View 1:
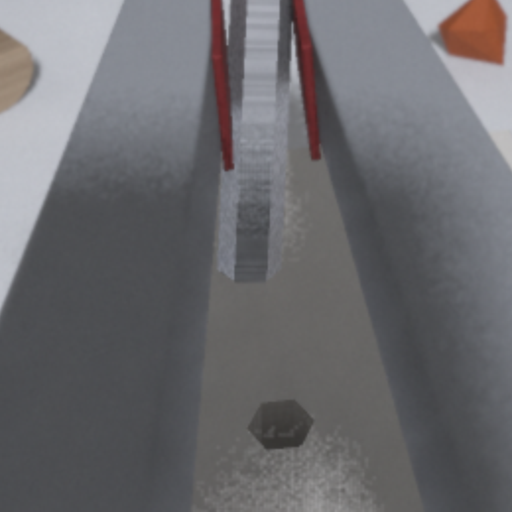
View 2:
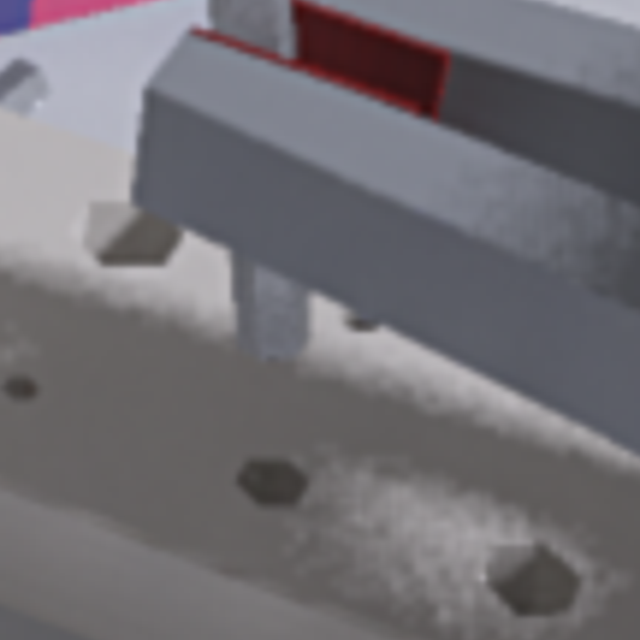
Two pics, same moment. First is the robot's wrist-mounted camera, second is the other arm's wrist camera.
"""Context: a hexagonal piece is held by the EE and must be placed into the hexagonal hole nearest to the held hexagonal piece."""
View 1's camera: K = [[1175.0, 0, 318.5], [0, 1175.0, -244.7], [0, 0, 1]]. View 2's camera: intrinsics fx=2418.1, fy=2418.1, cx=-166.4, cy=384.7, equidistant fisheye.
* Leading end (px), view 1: (249, 272)
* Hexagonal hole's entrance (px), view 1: (280, 424)
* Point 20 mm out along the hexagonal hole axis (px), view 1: (278, 276)
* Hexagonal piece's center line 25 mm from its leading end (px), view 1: (259, 48)
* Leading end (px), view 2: (274, 345)
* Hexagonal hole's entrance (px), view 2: (272, 481)
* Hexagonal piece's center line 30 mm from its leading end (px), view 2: (252, 44)
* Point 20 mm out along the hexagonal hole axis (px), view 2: (310, 326)
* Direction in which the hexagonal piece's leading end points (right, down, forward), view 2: [0.15, 0.86, 0.50]
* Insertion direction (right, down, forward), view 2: [-0.05, 0.74, 0.67]
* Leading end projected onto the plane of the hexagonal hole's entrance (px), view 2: (240, 492)
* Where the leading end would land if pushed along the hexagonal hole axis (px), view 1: (252, 411)
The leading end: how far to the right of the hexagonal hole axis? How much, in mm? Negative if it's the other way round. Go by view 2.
-2.8
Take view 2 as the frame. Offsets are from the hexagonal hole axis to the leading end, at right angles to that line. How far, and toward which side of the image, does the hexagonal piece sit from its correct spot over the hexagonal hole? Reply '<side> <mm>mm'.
left 2.8mm
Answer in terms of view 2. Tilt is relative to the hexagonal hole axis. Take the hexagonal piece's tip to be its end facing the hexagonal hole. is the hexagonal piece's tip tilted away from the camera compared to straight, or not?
no
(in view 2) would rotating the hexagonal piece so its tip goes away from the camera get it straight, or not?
yes
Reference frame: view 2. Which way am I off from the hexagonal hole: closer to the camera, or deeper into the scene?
Closer to the camera.
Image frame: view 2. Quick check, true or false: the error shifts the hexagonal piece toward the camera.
True
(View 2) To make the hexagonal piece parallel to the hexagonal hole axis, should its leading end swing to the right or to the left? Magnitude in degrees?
Left, 14.6°
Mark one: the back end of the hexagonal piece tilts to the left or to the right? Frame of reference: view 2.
left
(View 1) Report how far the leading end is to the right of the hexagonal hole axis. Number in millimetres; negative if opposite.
-3.2
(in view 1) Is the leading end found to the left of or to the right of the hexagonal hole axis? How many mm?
Left, 3.2 mm
